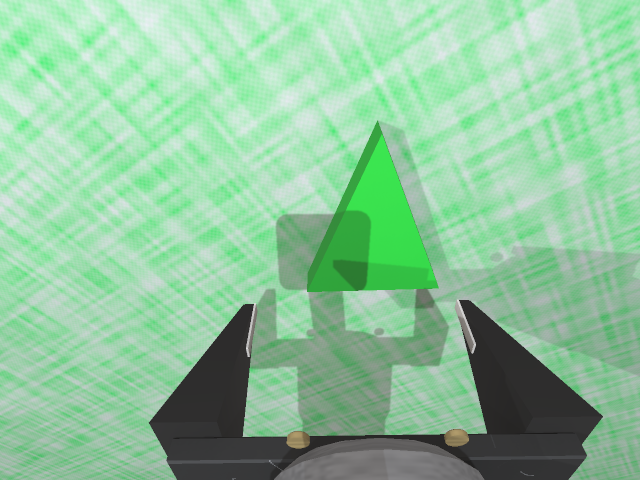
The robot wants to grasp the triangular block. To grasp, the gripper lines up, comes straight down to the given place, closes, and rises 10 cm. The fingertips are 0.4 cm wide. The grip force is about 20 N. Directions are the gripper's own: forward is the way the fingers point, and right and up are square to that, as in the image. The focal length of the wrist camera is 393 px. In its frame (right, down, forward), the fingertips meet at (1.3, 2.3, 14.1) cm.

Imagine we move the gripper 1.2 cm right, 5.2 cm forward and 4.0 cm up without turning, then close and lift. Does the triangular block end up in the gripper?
Yes.
